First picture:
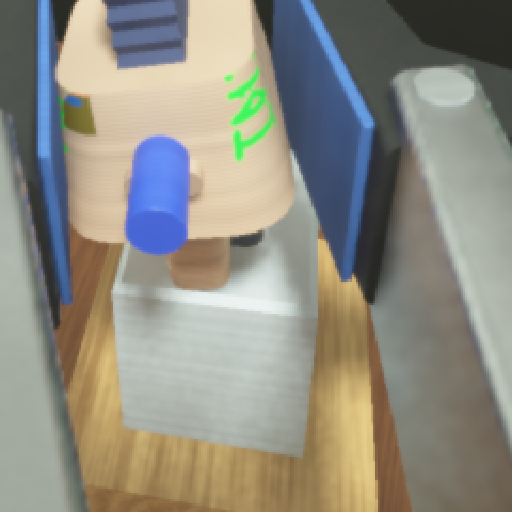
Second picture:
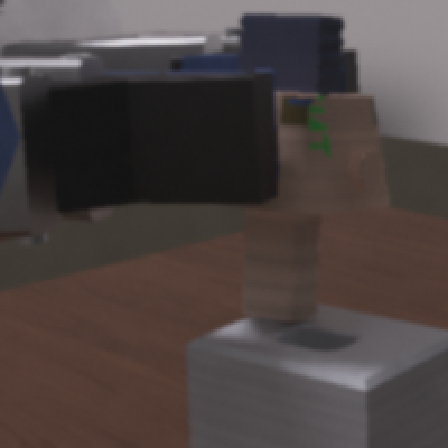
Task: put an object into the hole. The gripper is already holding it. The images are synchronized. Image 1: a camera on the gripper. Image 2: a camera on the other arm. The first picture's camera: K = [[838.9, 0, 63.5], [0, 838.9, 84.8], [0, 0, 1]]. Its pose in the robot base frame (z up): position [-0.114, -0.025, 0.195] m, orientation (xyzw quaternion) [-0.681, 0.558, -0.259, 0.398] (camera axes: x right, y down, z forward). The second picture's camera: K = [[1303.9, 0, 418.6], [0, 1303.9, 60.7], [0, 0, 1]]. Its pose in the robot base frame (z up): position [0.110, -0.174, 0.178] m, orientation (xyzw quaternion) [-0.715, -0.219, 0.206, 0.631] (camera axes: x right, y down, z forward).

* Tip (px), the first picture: [201, 258]
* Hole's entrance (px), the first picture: [233, 212]
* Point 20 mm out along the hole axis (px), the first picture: [236, 100]
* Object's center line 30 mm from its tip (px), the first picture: [165, 77]
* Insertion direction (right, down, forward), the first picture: [0.09, 0.83, 0.55]
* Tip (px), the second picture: [279, 314]
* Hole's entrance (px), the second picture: [316, 337]
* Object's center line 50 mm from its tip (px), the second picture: [292, 15]
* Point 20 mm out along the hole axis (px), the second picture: [313, 214]
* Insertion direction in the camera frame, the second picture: [0.02, 0.99, 0.12]
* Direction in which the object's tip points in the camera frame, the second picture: [-0.04, 1.00, -0.01]
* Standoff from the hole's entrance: 0.9 mm
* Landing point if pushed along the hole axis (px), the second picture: [279, 319]
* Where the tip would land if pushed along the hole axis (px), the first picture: [201, 263]

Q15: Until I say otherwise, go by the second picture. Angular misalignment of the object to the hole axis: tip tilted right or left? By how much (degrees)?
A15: Left, 4°

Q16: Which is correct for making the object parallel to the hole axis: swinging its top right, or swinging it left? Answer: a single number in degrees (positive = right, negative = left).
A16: -4

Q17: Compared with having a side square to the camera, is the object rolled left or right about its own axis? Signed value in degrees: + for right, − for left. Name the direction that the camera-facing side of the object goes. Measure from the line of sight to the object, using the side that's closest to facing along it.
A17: -35

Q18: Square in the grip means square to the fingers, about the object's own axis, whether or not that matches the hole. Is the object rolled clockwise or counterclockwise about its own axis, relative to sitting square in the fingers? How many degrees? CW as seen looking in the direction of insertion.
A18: Clockwise, 9°

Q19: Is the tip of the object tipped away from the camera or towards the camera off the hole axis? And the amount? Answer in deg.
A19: Towards, 7°

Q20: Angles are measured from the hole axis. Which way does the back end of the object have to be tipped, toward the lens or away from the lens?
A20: Toward the lens

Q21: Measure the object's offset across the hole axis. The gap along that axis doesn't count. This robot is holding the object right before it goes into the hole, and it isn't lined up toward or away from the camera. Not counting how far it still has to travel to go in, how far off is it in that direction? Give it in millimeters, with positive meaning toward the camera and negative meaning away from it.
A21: -9.7 mm

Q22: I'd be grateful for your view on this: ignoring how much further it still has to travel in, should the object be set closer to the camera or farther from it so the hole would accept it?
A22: closer

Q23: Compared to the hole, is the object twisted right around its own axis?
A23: Yes

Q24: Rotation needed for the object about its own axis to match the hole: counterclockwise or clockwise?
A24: Clockwise
